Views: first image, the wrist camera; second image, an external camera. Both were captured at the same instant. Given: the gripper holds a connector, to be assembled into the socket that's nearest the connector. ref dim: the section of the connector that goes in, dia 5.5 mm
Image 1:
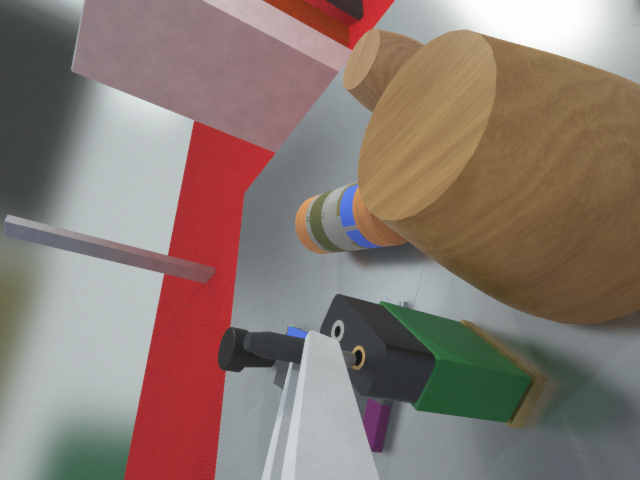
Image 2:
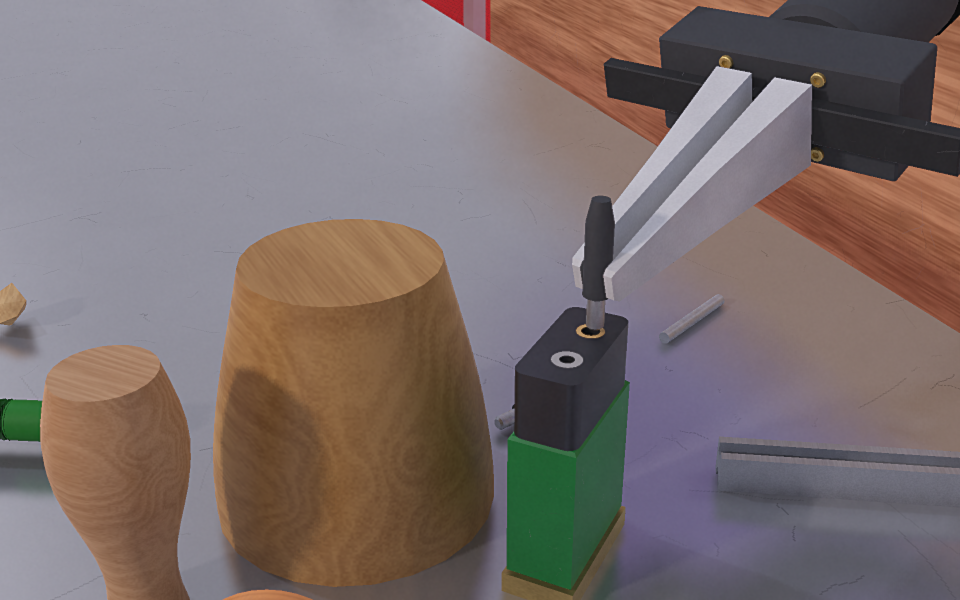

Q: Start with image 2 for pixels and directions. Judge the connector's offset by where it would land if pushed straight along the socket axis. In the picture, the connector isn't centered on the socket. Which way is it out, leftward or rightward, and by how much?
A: Rightward, 1.2 mm
